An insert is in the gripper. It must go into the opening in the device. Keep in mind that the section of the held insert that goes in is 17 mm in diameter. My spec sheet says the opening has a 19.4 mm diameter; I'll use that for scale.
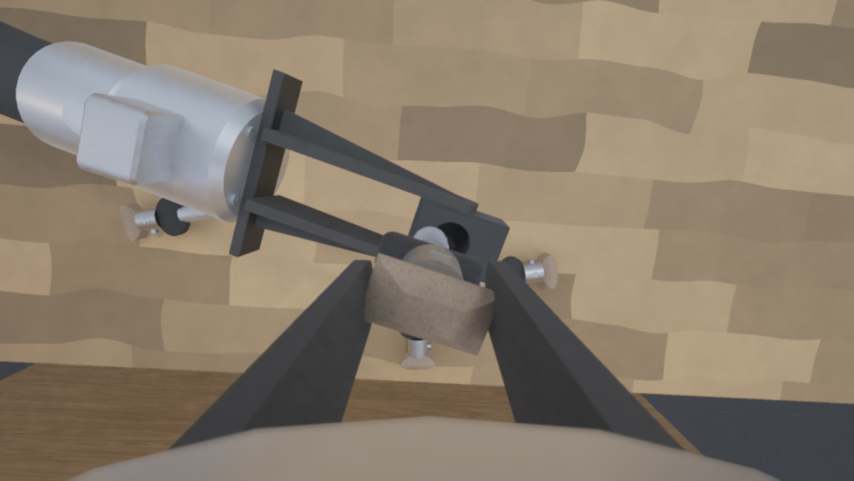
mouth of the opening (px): (450,242)
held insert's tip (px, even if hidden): (429,243)
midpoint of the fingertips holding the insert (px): (429,286)
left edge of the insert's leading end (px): (413,243)
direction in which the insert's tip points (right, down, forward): [-0.01, -0.22, 0.97]
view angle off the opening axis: 13°
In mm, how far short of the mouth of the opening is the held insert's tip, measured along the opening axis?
Unclear from nearly end-on: probably 0 to 5 mm. A side view would settle it.
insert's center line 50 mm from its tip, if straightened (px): (429,276)
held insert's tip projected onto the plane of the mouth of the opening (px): (429,243)
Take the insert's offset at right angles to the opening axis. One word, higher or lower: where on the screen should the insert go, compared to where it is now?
higher
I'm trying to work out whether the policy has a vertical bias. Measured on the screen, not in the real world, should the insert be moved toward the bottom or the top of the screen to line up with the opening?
Top
